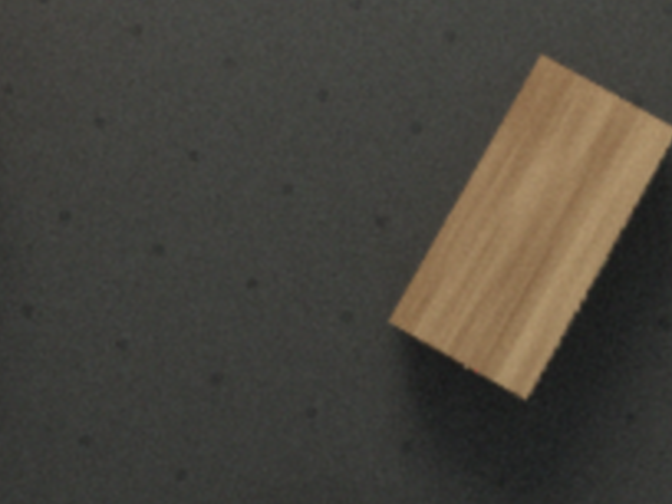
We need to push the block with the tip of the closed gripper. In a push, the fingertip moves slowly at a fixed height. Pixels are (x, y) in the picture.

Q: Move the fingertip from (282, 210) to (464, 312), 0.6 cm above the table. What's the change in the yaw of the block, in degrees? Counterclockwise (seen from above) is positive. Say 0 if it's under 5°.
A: 26
